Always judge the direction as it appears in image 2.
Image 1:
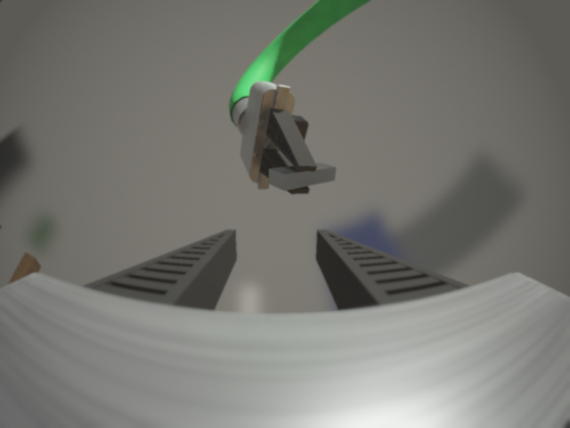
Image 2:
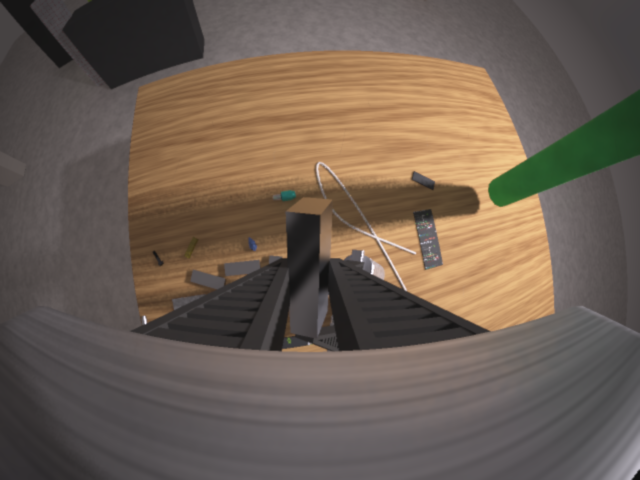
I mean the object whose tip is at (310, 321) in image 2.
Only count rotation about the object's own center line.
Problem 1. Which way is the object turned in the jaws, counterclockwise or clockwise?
clockwise

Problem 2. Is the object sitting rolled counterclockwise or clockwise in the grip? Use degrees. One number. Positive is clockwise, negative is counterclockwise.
16
